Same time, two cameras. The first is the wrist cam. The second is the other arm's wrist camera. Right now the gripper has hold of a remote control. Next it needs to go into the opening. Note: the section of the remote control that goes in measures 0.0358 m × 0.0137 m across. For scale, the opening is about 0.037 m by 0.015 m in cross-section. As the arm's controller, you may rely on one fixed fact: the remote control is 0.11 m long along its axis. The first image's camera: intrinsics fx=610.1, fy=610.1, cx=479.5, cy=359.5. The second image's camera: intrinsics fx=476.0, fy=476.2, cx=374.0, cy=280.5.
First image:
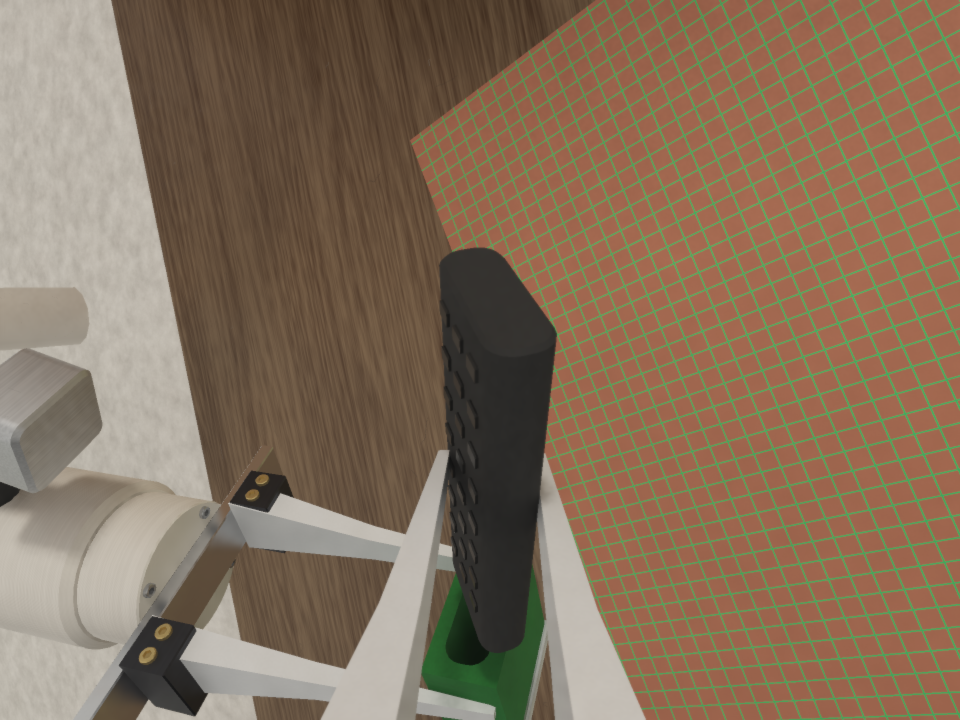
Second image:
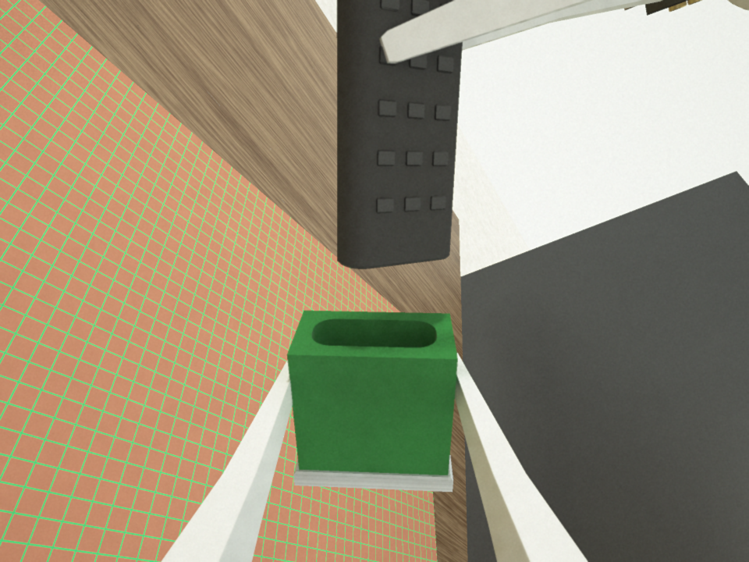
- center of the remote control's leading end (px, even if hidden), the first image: (487, 595)
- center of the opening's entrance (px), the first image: (479, 610)
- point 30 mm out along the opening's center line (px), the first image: (461, 555)
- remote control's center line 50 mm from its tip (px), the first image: (489, 493)
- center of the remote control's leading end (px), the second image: (395, 260)
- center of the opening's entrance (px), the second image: (374, 332)
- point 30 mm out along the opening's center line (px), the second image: (373, 237)
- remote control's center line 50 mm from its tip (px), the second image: (401, 76)
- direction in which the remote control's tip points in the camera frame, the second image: [-0.02, 0.97, 0.26]
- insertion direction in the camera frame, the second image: [0.01, 0.90, 0.44]
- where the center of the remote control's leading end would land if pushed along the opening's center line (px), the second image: (394, 319)
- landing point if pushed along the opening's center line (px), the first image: (497, 631)

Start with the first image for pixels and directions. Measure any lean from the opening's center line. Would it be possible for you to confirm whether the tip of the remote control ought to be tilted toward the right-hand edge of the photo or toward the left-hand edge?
It ought to be tilted toward the right-hand edge.

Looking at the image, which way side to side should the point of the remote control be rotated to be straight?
Right

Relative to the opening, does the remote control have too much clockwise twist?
No.

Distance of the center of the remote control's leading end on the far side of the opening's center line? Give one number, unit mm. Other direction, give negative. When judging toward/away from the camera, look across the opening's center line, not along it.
-9

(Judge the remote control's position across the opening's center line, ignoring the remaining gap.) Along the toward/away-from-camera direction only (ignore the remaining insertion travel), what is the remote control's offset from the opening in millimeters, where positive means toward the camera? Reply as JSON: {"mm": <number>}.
{"mm": 9}

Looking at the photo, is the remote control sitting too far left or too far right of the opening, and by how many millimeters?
Too far right, 4 mm

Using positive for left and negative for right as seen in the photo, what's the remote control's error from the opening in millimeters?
-4 mm

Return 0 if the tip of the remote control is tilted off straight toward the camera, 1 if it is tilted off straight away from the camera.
1

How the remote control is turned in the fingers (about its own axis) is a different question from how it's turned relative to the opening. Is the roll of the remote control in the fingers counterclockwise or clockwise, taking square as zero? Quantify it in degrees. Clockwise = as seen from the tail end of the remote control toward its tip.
counterclockwise, 21°
